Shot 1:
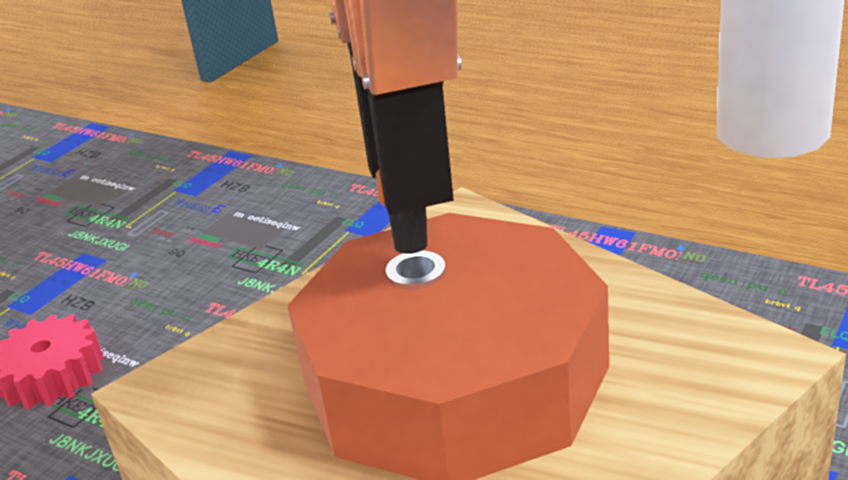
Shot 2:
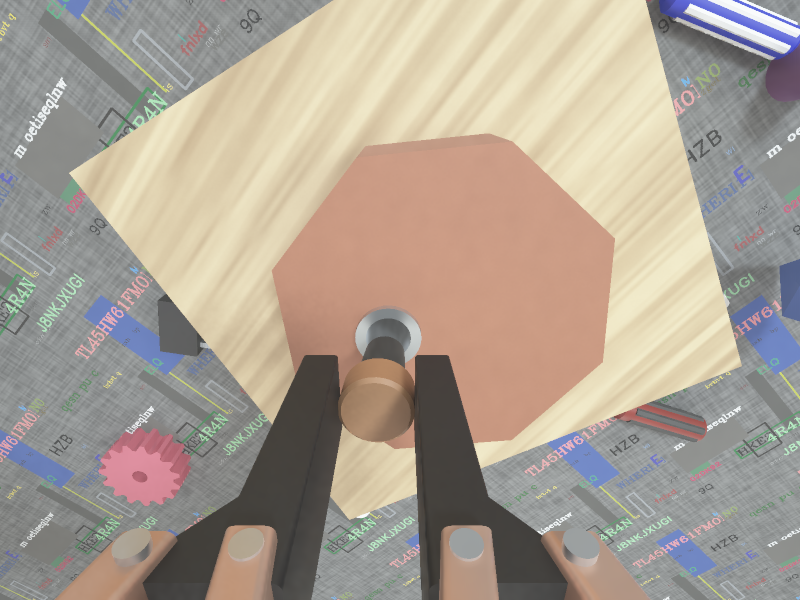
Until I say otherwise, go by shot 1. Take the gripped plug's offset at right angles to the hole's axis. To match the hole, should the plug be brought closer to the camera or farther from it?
Closer
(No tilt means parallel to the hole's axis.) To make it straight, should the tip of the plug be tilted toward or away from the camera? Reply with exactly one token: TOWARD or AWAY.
AWAY
